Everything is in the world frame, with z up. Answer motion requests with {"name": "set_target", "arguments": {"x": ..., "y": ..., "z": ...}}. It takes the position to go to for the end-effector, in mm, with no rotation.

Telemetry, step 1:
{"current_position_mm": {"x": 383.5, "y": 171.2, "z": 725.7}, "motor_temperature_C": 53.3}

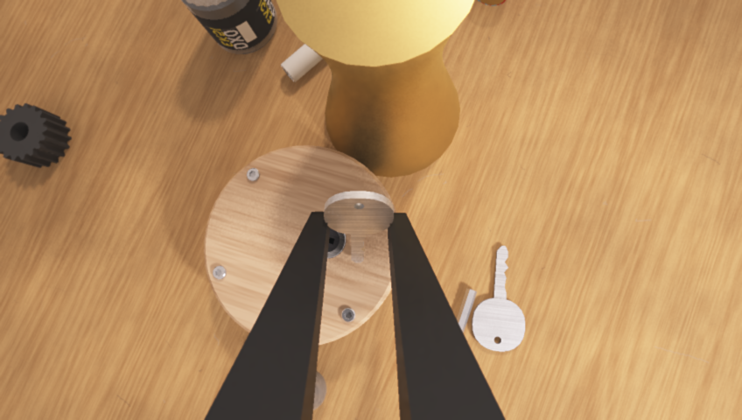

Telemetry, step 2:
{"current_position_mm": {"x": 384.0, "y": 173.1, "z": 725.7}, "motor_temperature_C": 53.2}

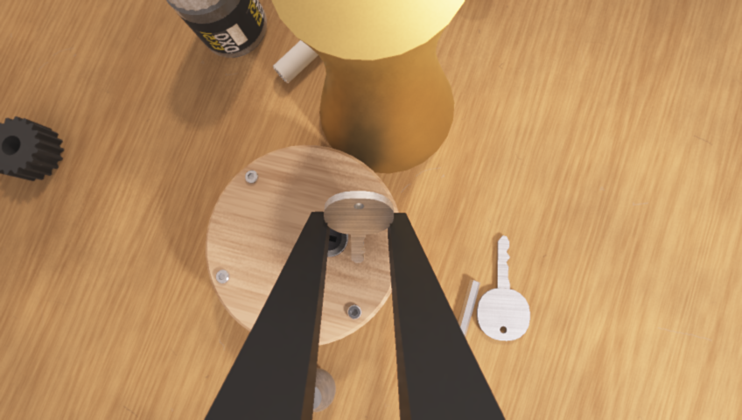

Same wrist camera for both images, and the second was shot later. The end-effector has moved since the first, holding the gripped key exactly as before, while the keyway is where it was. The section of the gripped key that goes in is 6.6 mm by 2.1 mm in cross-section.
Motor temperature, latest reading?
53.2 C
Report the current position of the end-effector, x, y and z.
{"x": 384.0, "y": 173.1, "z": 725.7}
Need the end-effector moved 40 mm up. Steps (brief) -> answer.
Now at {"x": 384.0, "y": 173.1, "z": 725.7}
Move by {"x": 0.0, "y": 0.0, "z": 40.0}
x: 384.0 + 0.0 = 384.0
y: 173.1 + 0.0 = 173.1
z: 725.7 + 40.0 = 765.7
Answer: {"name": "set_target", "arguments": {"x": 384.0, "y": 173.1, "z": 765.7}}
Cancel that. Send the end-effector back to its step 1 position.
{"name": "set_target", "arguments": {"x": 383.5, "y": 171.2, "z": 725.7}}
